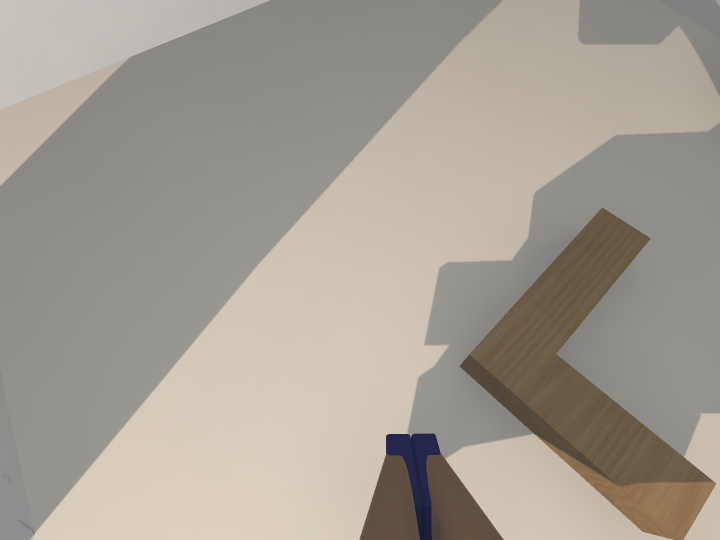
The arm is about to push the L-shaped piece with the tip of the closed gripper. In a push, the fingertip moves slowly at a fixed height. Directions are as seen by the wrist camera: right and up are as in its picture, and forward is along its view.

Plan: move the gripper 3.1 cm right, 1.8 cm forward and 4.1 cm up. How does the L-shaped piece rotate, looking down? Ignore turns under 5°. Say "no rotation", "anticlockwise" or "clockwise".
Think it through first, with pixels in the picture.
The push goes from [411, 461] to [488, 324].
In the picture, it goes mostly up.
The center of mass is at [570, 352]. Projected to the push's height, it's at [575, 349].
The push's line passes left of the center of mass.
Pushing up, left of the center of mass, turns it clockwise.
Answer: clockwise

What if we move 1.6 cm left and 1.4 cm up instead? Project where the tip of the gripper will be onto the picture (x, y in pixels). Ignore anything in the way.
[359, 417]

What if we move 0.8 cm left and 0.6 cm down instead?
[386, 480]
